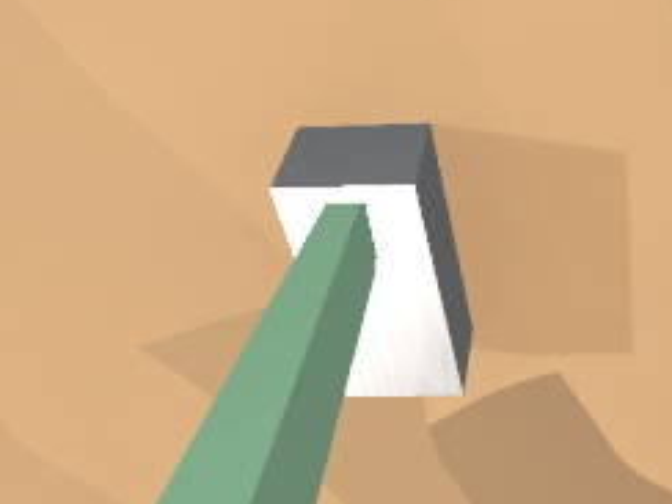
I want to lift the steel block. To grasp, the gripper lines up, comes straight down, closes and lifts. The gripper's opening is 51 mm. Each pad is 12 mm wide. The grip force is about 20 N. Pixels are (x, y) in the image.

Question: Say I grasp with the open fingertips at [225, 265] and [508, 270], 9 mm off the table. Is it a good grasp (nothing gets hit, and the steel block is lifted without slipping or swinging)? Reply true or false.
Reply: true
